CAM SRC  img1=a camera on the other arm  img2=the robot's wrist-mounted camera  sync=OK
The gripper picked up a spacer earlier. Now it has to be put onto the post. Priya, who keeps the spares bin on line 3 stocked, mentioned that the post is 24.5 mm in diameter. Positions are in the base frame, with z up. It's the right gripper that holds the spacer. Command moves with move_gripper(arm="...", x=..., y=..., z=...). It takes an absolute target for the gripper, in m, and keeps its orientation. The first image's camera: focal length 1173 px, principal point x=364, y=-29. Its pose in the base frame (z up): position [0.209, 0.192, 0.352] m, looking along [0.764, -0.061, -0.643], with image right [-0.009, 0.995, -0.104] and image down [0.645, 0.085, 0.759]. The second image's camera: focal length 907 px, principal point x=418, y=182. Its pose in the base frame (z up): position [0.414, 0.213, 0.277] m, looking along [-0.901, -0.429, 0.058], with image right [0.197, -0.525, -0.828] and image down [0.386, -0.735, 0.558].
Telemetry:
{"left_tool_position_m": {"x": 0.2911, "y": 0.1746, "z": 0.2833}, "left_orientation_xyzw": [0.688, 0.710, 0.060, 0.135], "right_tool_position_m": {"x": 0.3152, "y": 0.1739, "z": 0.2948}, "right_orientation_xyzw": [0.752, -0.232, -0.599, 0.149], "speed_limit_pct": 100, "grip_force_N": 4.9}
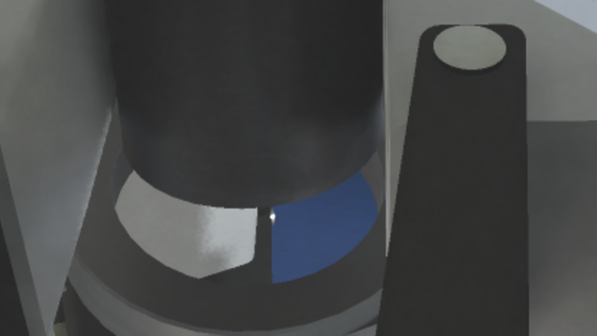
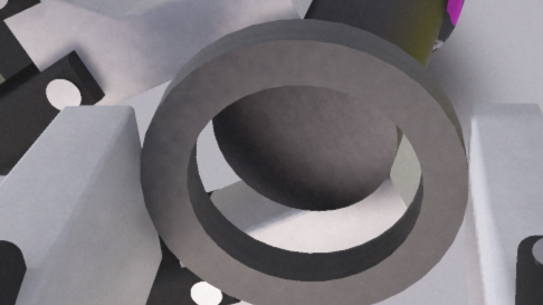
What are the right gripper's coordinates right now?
{"x": 0.3152, "y": 0.1739, "z": 0.2948}

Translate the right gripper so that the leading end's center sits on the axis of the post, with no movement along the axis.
move_gripper(arm="right", x=0.3141, y=0.1752, z=0.2972)

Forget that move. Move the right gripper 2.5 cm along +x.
move_gripper(arm="right", x=0.3402, y=0.1739, z=0.2948)
